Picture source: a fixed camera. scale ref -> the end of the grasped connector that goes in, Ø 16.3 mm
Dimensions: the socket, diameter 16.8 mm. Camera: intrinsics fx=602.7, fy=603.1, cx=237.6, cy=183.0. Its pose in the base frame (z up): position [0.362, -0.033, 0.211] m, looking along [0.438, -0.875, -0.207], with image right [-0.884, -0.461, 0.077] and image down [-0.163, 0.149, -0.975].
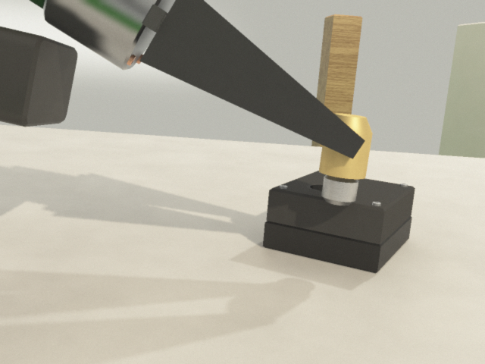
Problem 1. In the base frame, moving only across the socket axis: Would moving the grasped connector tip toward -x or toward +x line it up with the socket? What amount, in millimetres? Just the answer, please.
+x, 16 mm
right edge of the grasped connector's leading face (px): [349, 204]
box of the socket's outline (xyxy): [309, 184, 341, 192]

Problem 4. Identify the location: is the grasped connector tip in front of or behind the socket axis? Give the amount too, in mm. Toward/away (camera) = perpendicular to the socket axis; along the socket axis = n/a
Unclear from this view: somewhere between 35 mm in front and 23 mm in front. I'd look again from closer, or from another side.
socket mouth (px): [325, 188]

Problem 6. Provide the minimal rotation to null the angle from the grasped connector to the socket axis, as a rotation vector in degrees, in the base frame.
[-1, 2, 0]
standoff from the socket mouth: 0 mm
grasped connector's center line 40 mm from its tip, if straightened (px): [347, 118]
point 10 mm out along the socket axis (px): [327, 169]

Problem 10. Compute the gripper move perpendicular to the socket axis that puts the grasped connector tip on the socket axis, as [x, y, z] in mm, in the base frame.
[16.0, -28.3, 0.0]
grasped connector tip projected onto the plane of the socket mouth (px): [337, 203]

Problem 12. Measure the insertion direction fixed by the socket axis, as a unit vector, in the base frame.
[0.00, 0.00, -1.00]

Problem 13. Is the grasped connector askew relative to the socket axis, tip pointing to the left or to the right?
left
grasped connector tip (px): [337, 202]
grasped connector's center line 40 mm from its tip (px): [350, 119]
